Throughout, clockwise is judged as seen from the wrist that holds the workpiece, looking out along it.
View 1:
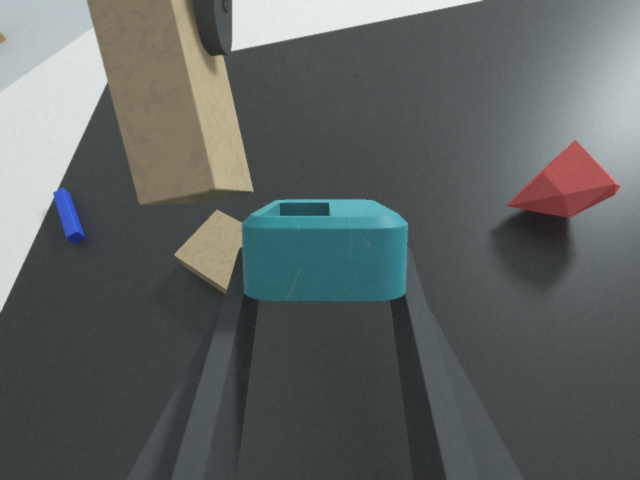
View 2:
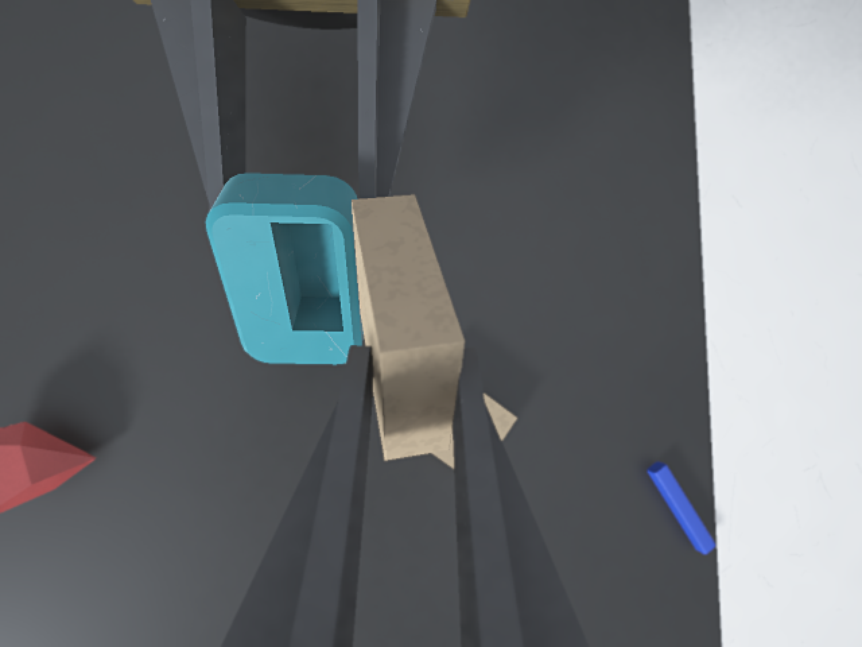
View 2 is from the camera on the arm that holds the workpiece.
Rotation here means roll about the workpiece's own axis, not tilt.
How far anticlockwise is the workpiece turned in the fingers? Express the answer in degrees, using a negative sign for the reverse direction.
0
